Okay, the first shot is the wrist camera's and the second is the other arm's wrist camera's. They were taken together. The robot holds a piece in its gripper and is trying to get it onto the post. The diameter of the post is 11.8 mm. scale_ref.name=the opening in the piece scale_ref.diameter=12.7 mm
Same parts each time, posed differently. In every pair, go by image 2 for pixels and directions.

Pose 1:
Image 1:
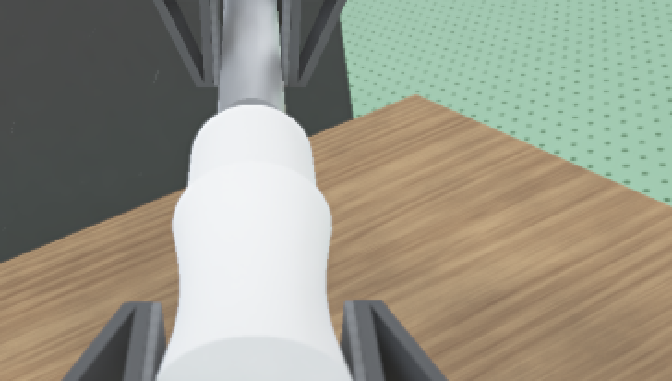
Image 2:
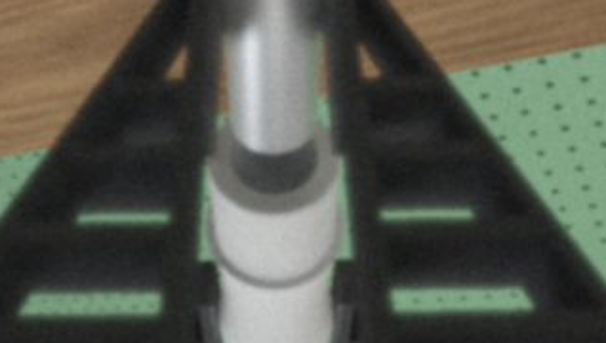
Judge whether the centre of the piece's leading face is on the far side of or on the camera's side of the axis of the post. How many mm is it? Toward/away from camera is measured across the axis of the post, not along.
0.0 mm
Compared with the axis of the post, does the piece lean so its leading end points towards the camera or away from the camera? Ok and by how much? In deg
0°
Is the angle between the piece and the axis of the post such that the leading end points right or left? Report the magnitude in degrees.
0°
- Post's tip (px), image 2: [273, 116]
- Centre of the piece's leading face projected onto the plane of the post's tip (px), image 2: [273, 116]

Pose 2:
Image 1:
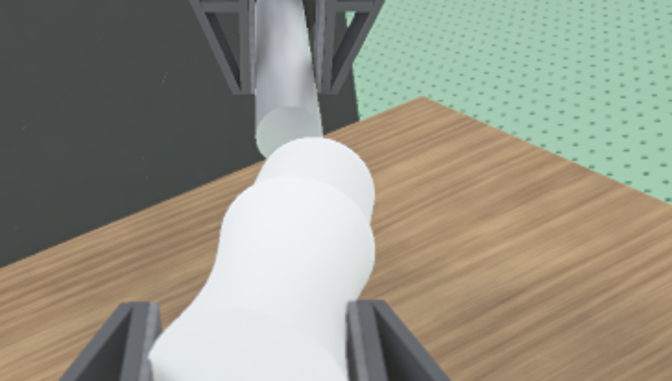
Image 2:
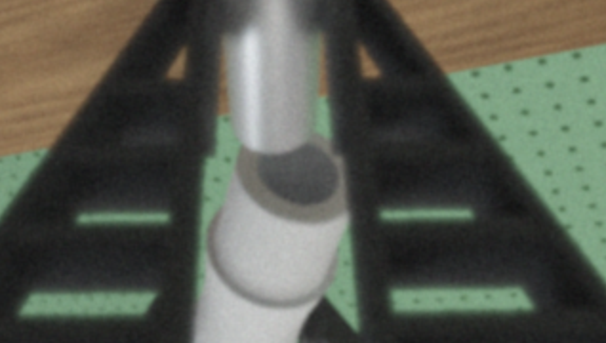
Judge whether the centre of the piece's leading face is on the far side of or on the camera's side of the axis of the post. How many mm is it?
1.6 mm to the far side
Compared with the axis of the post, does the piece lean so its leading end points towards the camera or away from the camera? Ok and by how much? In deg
9° away
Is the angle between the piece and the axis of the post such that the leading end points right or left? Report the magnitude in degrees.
12° right
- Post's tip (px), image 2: [273, 116]
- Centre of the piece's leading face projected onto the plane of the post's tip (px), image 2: [300, 107]

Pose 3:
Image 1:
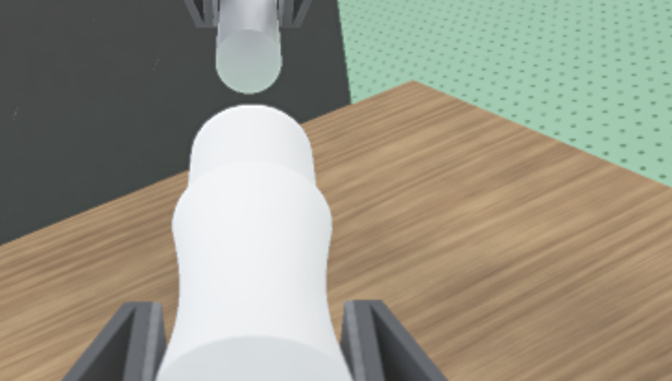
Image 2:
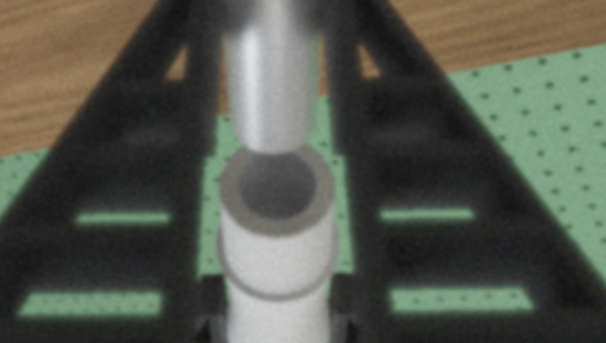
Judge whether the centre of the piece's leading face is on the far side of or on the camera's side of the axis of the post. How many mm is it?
4.9 mm to the far side
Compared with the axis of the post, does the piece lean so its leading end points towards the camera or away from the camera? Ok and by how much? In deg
0°
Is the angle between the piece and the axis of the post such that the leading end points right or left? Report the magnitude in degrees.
0°
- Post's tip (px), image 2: [273, 116]
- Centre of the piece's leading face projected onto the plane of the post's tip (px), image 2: [276, 87]

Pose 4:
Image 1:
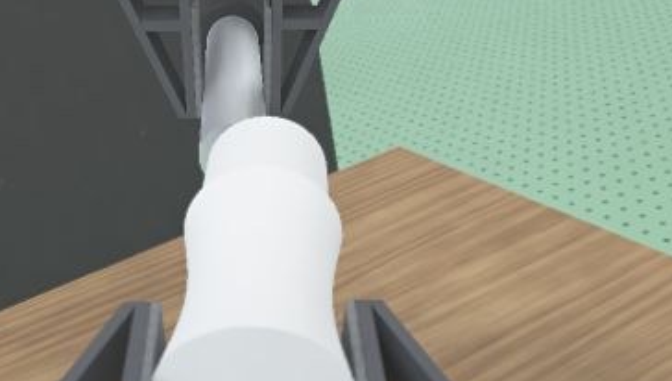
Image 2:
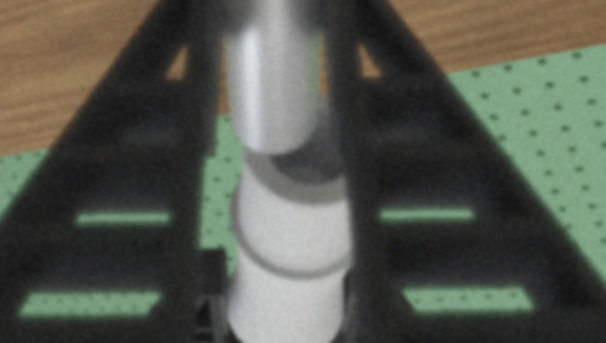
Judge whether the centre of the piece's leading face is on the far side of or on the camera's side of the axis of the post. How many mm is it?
0.2 mm to the camera's side
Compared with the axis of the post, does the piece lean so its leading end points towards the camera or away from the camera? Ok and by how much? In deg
1° towards
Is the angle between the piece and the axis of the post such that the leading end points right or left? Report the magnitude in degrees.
4° right
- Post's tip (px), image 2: [273, 116]
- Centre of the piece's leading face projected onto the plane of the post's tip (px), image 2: [312, 118]

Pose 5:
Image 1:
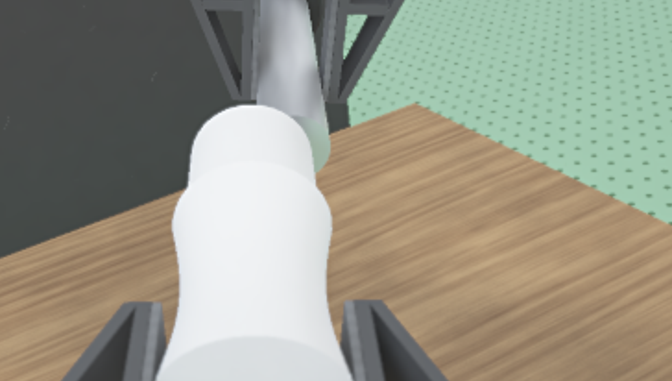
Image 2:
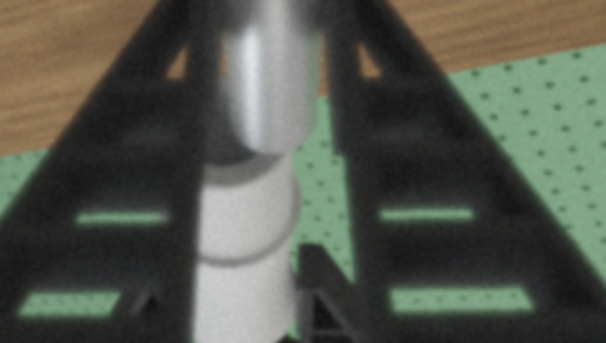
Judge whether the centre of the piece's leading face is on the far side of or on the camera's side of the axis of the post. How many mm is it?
0.7 mm to the far side
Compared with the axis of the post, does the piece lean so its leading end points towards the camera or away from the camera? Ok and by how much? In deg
0°
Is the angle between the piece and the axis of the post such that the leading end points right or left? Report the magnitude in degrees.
0°
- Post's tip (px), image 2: [273, 116]
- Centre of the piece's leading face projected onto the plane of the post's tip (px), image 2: [222, 114]

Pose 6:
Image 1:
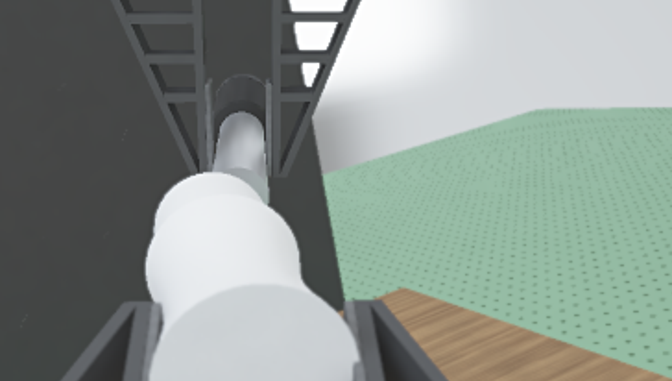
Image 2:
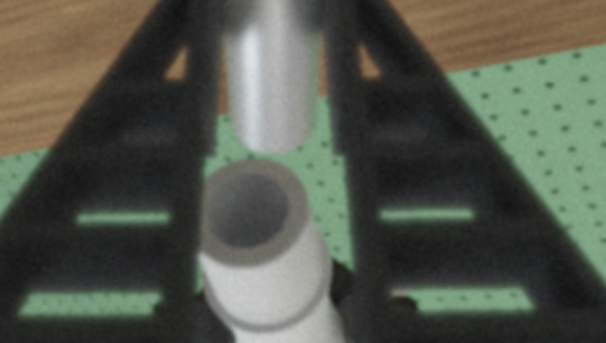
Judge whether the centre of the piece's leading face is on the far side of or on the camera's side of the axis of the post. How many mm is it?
1.1 mm to the camera's side
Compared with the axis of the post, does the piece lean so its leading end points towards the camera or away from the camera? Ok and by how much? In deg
1° away
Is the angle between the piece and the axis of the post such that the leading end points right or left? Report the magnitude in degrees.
8° left
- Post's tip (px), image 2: [273, 116]
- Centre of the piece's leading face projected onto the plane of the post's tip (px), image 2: [243, 124]
